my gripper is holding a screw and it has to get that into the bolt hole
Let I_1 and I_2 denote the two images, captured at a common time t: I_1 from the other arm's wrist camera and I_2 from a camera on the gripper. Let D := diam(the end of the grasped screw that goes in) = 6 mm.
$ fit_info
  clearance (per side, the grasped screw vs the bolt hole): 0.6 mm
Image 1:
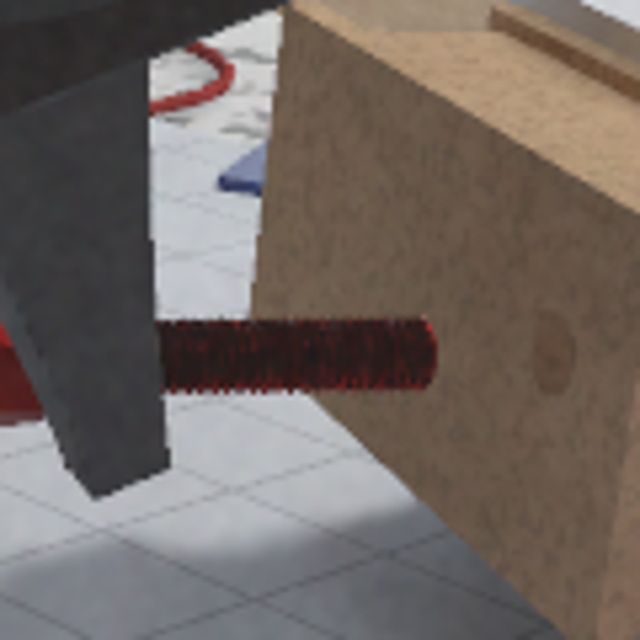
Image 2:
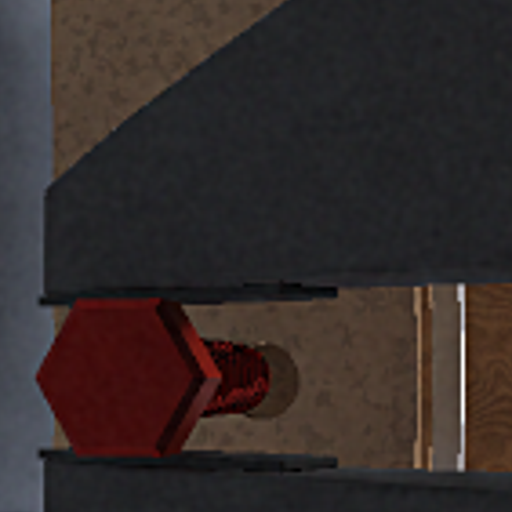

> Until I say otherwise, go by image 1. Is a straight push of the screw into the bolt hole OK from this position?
Yes. It's lined up and straight, so guide it straight in.
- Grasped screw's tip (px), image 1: [422, 354]
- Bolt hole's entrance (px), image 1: [552, 353]
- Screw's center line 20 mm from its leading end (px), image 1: [180, 356]
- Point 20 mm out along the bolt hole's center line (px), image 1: [314, 356]
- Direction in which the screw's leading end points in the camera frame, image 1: [0.98, 0.00, 0.21]
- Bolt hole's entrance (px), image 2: [261, 381]
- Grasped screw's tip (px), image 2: [238, 377]
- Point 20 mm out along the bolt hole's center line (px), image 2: [214, 381]
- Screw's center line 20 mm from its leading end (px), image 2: [181, 377]
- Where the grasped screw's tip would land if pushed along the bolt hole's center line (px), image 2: [261, 377]
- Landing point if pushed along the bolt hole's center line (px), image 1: [550, 352]

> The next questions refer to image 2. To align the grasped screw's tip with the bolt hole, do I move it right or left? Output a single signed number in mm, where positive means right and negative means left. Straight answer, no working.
0.0
